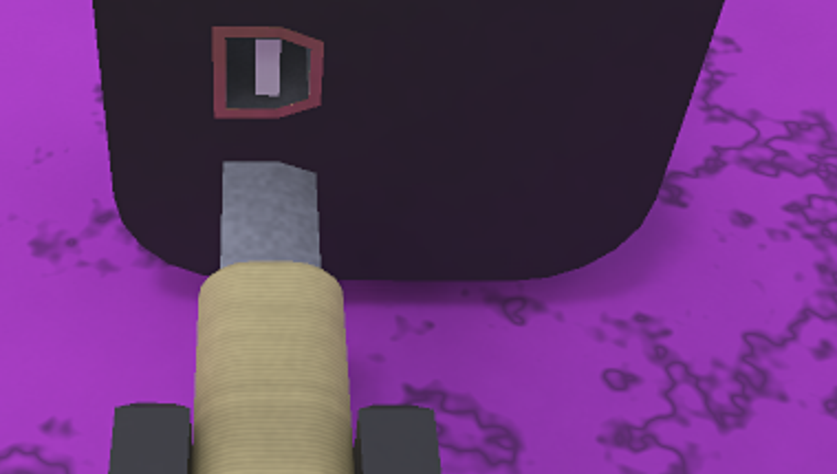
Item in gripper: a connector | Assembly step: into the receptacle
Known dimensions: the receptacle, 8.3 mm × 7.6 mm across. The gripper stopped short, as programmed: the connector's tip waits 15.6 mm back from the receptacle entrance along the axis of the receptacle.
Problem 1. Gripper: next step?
It's lined up and straight, so push it straight in.

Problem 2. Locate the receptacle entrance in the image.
x=267, y=73

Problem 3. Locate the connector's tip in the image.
x=269, y=196

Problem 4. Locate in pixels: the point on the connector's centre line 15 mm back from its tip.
x=270, y=342

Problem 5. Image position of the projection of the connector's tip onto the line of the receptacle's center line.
x=268, y=196

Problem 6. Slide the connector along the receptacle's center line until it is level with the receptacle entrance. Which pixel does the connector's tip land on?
x=267, y=73
